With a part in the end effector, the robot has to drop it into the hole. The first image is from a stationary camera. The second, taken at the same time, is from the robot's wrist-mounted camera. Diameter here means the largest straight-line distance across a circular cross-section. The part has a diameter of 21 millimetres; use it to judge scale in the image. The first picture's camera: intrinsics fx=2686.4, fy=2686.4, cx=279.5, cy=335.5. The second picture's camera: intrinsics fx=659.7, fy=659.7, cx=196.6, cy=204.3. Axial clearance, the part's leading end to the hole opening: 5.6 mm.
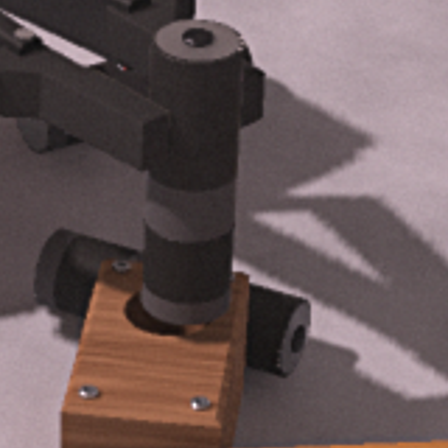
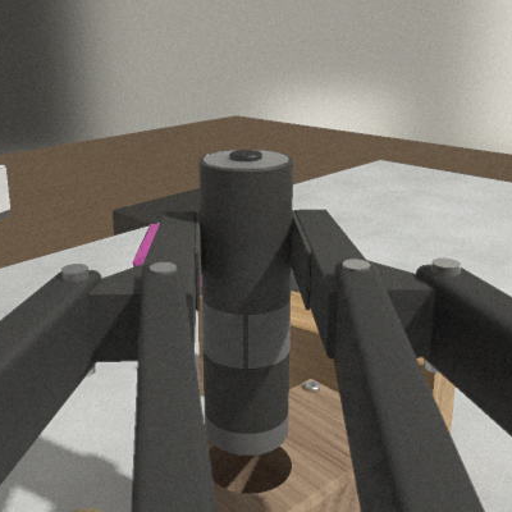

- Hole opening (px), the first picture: (168, 310)
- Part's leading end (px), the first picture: (185, 301)
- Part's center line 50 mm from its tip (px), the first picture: (194, 118)
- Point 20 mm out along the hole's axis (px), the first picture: (171, 240)
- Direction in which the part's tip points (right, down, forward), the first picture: [-0.06, 0.82, 0.56]
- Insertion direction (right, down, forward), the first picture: [-0.06, 0.82, 0.56]
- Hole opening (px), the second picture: (247, 463)
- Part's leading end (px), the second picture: (246, 429)
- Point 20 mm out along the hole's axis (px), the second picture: (247, 391)
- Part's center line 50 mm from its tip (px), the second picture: (245, 243)
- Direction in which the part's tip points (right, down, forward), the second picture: [0.02, 0.96, 0.28]
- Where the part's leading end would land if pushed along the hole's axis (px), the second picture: (246, 448)
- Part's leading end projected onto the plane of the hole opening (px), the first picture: (185, 320)

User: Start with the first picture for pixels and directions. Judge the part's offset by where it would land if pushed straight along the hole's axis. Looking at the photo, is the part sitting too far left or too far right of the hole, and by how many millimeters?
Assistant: Too far right, 4.0 mm

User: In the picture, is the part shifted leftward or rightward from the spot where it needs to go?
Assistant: It's shifted rightward.

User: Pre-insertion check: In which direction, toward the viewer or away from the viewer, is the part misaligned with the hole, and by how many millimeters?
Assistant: Toward the viewer, 4.0 mm

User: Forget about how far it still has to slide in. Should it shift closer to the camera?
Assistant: No
